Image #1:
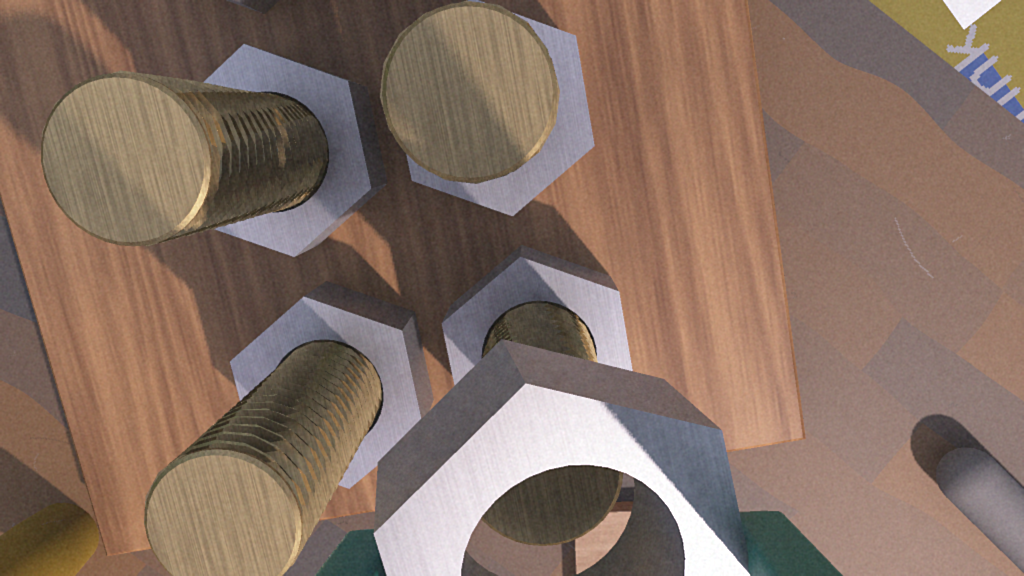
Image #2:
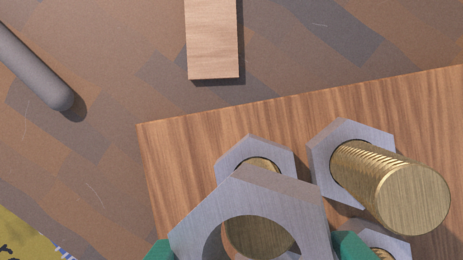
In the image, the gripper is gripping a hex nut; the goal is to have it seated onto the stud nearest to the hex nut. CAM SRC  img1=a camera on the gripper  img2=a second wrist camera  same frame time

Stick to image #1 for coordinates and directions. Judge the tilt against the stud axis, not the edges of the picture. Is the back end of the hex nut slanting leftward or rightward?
It slants rightward.
